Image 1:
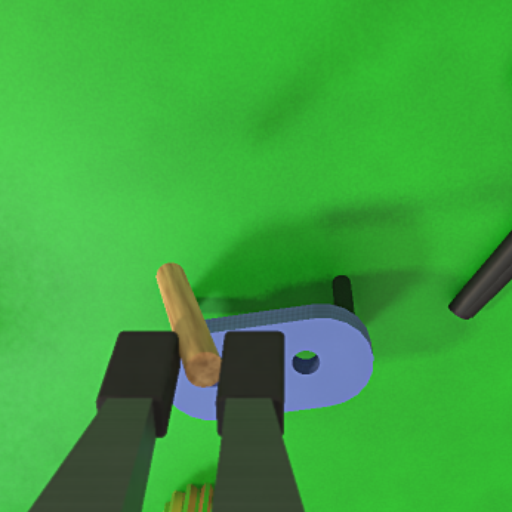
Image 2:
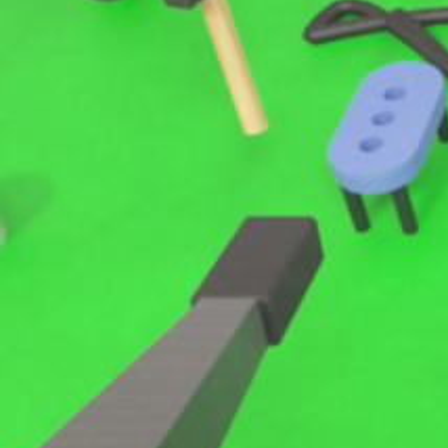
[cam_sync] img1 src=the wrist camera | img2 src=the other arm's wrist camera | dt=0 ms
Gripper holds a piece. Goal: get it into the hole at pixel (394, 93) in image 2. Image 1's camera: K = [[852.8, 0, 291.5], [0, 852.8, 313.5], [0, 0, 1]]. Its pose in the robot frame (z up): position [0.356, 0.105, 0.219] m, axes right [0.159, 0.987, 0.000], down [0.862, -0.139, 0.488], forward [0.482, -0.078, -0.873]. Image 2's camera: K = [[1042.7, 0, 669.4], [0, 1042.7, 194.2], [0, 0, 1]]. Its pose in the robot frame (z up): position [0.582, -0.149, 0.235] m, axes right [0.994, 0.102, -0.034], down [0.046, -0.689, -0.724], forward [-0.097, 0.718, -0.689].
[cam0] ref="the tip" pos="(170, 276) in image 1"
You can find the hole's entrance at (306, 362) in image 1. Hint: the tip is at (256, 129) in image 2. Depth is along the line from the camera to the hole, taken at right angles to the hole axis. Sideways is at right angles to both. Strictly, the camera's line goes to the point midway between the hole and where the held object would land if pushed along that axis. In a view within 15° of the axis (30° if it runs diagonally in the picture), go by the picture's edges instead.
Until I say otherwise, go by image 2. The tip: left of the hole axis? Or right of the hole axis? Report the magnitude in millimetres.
Left, 40 mm
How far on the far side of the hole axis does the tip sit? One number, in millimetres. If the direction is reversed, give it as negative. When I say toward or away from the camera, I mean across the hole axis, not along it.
-7
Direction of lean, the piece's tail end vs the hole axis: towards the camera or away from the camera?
Away
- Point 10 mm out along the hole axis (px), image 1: (306, 385)
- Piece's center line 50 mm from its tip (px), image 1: (201, 361)
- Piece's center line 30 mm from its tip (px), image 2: (222, 28)
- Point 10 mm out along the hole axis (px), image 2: (387, 67)
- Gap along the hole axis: 6 mm
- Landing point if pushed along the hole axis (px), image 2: (263, 145)
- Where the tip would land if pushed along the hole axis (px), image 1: (174, 264)
